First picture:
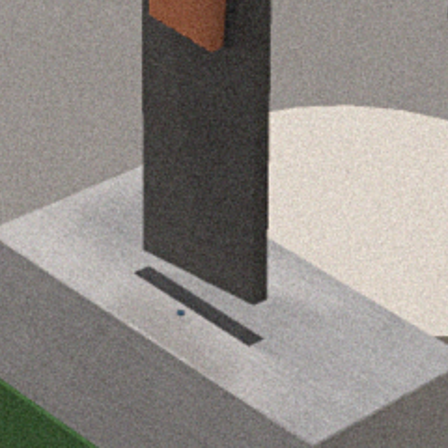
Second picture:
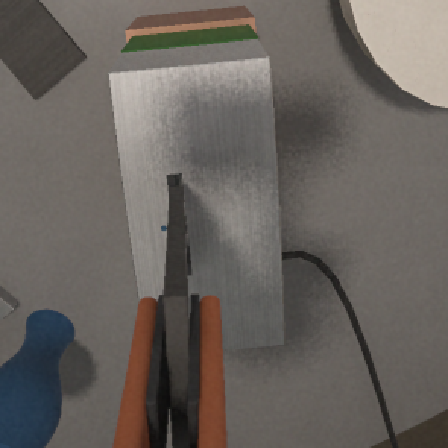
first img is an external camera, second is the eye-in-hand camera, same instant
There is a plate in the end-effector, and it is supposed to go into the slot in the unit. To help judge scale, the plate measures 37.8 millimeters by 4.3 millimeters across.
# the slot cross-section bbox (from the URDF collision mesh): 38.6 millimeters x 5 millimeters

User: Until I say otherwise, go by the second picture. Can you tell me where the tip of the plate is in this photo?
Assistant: [179, 242]
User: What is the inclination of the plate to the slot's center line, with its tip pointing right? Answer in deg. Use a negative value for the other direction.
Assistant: -1
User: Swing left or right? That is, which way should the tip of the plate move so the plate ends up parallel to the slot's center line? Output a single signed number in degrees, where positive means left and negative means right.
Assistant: -1
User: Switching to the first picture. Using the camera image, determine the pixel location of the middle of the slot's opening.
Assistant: [197, 305]
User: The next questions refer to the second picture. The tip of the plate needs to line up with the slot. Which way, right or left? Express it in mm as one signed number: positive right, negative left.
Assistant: -0.2
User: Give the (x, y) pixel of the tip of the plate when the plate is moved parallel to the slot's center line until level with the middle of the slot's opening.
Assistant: [180, 230]
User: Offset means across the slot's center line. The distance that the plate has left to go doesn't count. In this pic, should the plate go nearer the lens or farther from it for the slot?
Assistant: Nearer
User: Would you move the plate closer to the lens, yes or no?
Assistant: Yes
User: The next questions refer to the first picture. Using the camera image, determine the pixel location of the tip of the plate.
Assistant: [203, 275]
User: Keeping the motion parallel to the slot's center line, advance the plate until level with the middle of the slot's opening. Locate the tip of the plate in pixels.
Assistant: [201, 307]
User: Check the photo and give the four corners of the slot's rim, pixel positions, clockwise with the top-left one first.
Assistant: [132, 272], [149, 265], [265, 338], [248, 347]
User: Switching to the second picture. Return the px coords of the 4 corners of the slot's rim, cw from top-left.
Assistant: [166, 174], [181, 173], [192, 275], [177, 276]
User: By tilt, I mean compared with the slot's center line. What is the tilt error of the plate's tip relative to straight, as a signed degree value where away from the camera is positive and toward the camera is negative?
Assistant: +8°
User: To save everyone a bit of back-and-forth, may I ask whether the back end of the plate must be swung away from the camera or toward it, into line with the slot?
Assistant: Away
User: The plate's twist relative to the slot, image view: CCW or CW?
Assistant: CW
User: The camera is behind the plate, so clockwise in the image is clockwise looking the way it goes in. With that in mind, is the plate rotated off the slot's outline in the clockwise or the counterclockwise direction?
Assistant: It's rotated off in the clockwise direction.
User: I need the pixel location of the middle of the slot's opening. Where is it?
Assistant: [179, 226]
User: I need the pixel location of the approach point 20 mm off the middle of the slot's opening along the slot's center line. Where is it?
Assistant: [177, 255]
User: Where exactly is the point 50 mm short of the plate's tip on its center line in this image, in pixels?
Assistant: [179, 310]
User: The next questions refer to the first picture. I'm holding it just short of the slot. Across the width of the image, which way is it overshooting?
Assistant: To the right.
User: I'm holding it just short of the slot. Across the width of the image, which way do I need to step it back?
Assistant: To the left.
